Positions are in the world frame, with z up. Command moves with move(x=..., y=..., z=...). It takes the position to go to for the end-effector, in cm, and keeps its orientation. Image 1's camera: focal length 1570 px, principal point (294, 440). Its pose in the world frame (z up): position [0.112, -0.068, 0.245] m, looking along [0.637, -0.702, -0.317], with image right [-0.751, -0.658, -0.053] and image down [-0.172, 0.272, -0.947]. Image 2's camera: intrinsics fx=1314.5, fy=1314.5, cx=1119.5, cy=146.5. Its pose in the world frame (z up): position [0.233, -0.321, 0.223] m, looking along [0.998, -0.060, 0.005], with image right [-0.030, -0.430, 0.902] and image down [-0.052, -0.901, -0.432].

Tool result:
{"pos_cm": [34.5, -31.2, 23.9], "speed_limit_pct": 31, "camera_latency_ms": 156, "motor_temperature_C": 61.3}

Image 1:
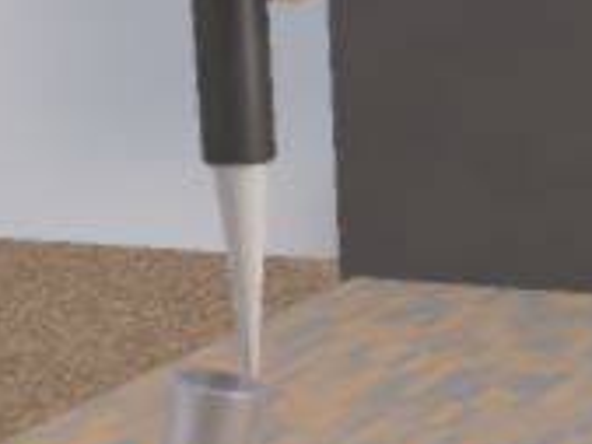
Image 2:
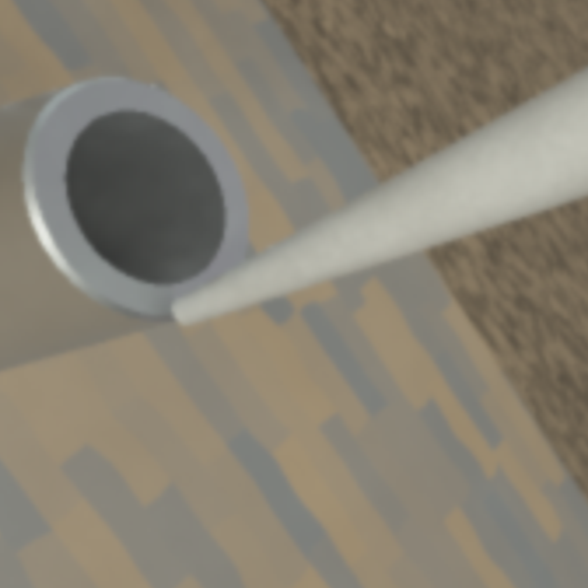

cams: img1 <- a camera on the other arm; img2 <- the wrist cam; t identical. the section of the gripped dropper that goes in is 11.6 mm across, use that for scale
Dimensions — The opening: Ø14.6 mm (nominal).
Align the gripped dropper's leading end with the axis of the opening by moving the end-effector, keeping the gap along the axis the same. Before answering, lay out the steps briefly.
Now at [34.5, -31.2, 23.9]
Move by [0.1, 0.9, 0.2]
x: 34.5 + 0.1 = 34.6
y: -31.2 + 0.9 = -30.3
z: 23.9 + 0.2 = 24.1
Answer: move(x=34.6, y=-30.3, z=24.1)
